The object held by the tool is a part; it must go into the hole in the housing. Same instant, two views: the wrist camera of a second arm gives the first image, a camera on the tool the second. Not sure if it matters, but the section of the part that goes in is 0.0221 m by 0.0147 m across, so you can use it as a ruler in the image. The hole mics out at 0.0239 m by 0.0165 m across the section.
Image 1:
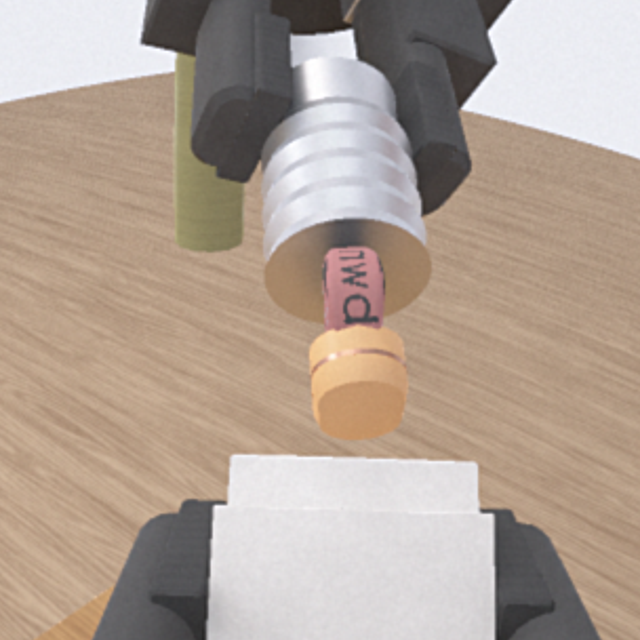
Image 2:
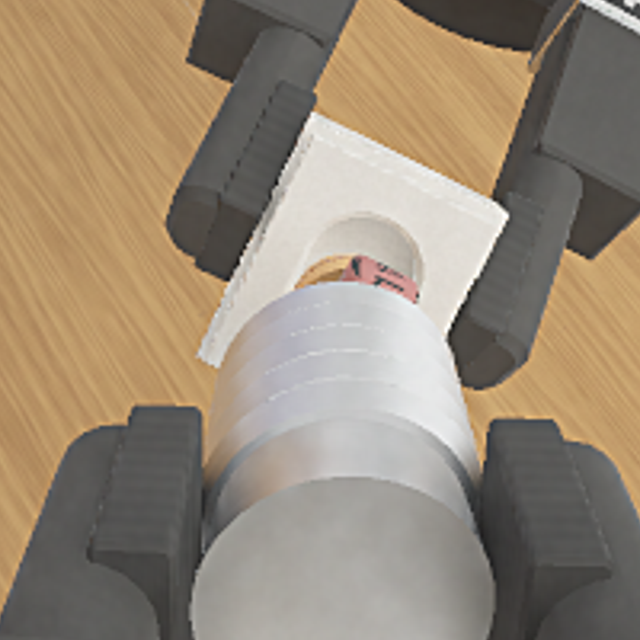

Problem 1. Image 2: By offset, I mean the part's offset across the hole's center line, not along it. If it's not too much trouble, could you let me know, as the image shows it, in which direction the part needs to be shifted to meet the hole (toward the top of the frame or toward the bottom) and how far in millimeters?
Toward the top of the frame, 0.9 mm

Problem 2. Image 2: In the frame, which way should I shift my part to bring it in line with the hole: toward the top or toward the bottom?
top

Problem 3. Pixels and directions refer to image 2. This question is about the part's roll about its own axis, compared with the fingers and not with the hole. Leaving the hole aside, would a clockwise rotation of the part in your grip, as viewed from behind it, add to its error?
Yes

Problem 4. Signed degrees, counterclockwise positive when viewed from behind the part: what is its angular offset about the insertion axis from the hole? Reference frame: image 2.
-1.9

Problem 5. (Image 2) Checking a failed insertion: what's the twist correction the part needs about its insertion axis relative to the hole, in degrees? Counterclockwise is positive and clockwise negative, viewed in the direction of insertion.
1.9°

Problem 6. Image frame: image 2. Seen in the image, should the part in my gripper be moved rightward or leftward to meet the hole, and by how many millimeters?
Rightward, 2.5 mm

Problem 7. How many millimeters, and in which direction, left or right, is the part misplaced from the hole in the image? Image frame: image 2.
2.5 mm, left

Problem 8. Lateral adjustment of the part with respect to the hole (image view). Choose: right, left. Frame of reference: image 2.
Right

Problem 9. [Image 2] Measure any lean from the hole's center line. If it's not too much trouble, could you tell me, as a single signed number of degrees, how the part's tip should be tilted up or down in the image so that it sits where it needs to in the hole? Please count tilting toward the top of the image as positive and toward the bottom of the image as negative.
-8.1°
